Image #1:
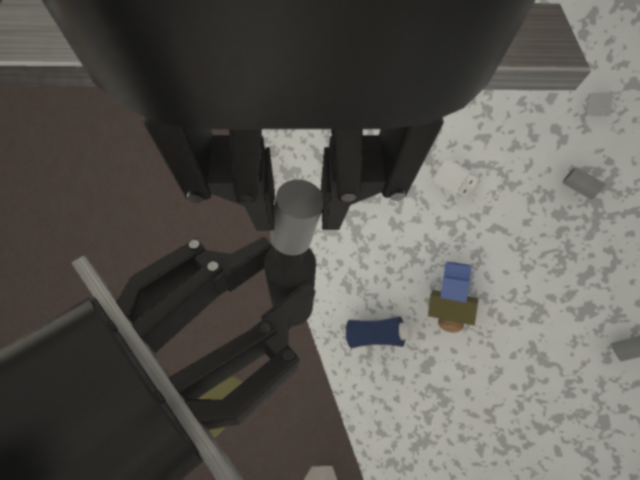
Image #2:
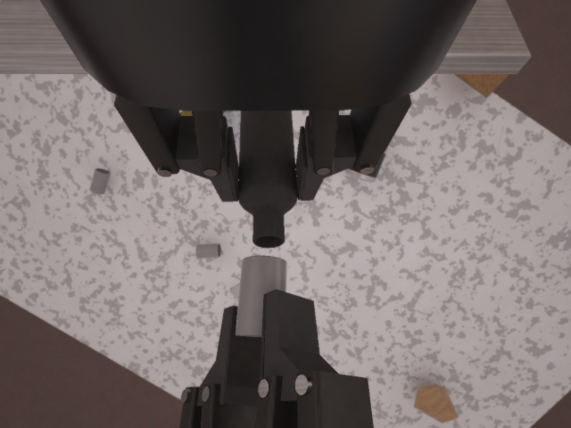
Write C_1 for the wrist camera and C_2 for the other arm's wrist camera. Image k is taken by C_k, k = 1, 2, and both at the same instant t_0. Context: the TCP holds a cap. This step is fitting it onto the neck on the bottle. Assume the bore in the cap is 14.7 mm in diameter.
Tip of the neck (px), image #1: (288, 243)
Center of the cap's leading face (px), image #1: (291, 237)
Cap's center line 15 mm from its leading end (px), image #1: (296, 217)
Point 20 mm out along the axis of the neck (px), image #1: (287, 219)
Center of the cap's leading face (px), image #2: (264, 261)
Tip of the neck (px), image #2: (268, 241)
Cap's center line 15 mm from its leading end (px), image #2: (262, 301)
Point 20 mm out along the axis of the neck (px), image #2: (269, 291)
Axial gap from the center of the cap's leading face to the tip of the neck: 8.0 mm
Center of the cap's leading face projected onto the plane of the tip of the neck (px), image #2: (264, 242)
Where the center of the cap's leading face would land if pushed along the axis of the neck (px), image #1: (291, 246)
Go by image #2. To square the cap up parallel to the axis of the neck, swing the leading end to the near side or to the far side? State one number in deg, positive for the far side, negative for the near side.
7
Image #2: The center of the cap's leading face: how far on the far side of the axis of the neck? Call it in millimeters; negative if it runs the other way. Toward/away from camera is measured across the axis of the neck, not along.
0.1
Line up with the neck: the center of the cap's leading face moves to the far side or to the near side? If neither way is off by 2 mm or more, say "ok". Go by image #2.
ok
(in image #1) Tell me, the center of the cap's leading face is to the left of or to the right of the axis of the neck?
Right
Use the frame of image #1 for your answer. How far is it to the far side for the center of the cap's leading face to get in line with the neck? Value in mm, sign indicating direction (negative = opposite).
1.4
